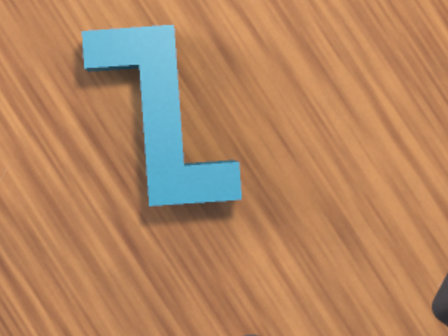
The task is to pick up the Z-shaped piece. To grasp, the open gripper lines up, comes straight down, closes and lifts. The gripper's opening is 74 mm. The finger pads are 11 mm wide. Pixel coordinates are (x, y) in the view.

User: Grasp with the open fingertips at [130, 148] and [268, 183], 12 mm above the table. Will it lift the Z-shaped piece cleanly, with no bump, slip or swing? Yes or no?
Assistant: Yes
